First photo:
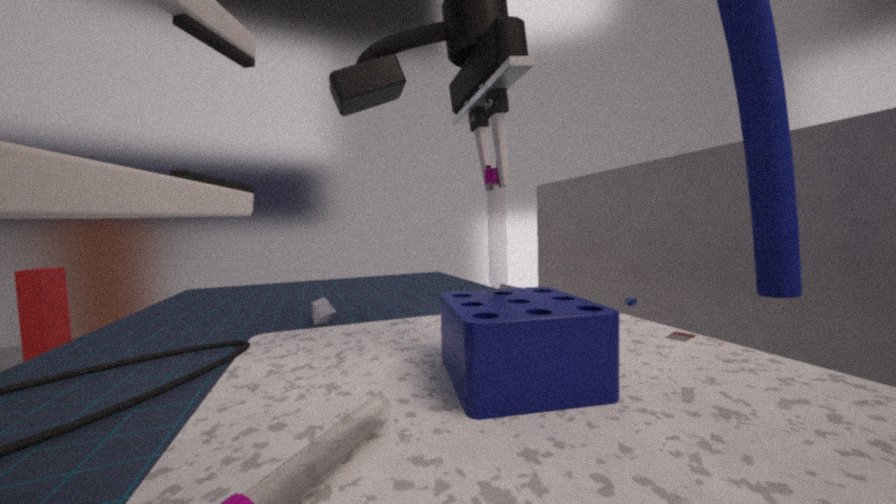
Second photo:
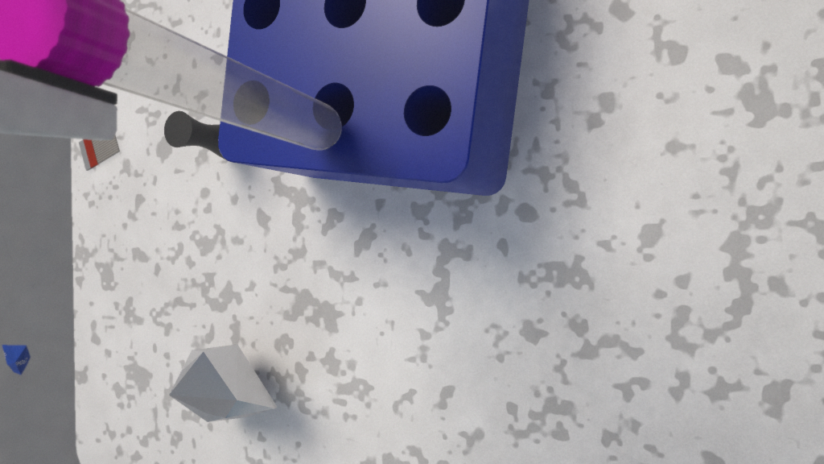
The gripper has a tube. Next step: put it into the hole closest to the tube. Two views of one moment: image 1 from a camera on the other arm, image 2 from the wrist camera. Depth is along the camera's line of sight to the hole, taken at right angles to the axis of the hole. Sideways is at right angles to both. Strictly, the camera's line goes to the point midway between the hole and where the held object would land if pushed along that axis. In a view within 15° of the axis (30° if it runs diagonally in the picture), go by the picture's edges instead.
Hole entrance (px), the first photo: (503, 293)
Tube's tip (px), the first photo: (498, 289)
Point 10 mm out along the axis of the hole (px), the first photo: (503, 281)
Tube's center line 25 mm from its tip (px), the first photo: (497, 259)
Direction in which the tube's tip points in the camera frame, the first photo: [0.03, 1.00, 0.07]
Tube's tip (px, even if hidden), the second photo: (329, 131)
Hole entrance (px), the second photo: (333, 106)
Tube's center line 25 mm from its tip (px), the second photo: (287, 114)
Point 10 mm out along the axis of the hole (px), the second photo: (317, 99)
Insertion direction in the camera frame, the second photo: [0.37, 0.00, 0.93]
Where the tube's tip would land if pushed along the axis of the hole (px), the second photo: (332, 132)
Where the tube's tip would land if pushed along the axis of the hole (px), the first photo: (498, 291)
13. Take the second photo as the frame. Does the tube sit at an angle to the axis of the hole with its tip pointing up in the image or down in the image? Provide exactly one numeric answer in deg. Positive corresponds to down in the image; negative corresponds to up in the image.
0.9
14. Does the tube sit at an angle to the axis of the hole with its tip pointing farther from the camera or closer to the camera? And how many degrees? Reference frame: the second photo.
0.2° farther
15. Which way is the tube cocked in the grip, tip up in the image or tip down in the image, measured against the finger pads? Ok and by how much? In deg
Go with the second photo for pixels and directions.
0.9° down
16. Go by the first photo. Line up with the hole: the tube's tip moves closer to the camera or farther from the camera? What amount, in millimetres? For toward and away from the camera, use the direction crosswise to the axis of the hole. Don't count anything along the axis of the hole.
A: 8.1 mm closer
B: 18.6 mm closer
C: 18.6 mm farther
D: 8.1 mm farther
A
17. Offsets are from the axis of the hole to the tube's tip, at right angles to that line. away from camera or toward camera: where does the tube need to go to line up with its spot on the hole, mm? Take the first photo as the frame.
toward camera, 8.1 mm
